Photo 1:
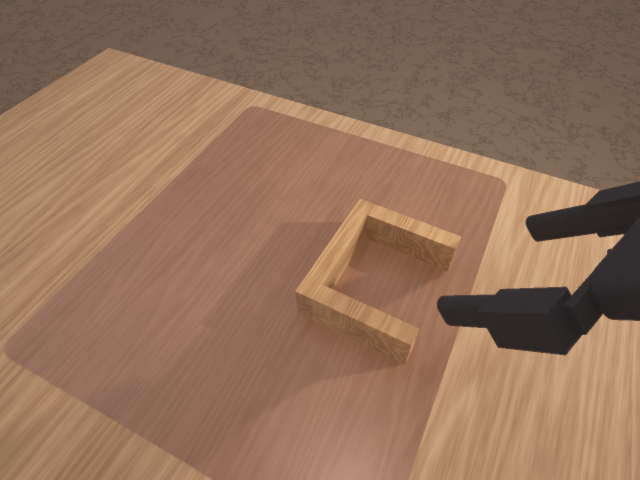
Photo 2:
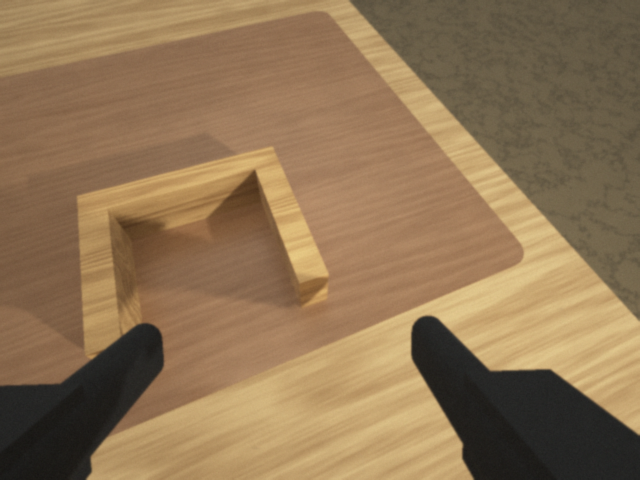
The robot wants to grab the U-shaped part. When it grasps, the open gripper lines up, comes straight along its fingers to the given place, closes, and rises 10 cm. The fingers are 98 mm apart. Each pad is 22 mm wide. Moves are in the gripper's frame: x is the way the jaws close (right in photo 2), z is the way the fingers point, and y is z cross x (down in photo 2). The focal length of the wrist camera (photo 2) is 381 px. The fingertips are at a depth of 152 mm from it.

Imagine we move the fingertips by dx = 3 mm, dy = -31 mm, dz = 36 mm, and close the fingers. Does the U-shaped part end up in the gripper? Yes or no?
No
